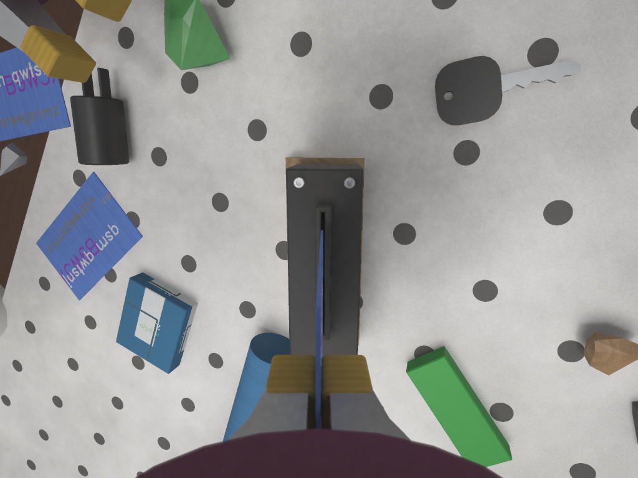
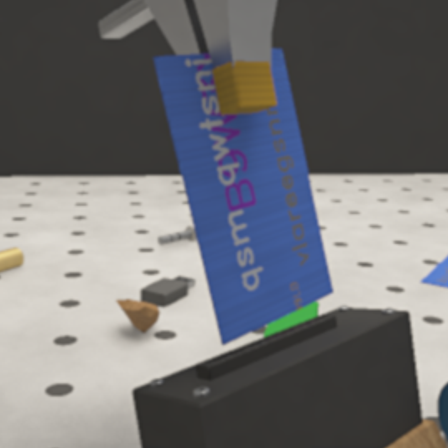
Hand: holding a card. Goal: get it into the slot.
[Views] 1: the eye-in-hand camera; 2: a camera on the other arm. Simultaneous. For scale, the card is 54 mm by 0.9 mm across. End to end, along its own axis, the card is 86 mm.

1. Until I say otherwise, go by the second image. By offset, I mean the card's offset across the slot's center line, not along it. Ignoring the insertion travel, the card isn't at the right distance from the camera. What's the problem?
It's too far from the camera.
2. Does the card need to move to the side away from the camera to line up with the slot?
No
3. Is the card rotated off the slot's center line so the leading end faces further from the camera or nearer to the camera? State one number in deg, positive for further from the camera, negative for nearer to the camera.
1
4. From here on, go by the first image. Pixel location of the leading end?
[321, 294]
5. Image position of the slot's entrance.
[322, 276]
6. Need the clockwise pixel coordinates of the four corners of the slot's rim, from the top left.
[320, 214], [324, 214], [324, 333], [320, 333]
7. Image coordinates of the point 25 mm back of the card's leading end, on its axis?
[321, 318]
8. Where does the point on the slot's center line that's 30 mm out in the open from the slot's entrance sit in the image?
[318, 306]
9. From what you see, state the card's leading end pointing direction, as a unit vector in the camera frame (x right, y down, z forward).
[0.02, -0.18, 0.98]
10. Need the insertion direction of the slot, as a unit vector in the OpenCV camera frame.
[0.06, -0.24, 0.97]
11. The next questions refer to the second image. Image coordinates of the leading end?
[282, 317]
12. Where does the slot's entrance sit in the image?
[271, 337]
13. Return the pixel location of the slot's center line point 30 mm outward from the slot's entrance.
[258, 245]
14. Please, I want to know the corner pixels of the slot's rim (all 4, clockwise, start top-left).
[207, 361], [321, 316], [325, 316], [211, 361]
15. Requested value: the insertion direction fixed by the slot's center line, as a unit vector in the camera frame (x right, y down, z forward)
[0.15, 0.98, 0.11]
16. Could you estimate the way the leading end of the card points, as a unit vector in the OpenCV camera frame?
[0.22, 0.97, 0.12]
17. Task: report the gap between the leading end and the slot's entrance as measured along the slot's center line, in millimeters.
5
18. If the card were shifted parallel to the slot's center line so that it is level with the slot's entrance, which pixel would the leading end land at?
[284, 331]
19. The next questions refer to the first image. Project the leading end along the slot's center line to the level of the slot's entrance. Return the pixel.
[322, 290]
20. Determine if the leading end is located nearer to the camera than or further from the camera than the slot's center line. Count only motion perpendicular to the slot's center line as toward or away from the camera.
Further
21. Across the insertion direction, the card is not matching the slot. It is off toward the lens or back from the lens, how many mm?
Back from the lens, 6 mm.
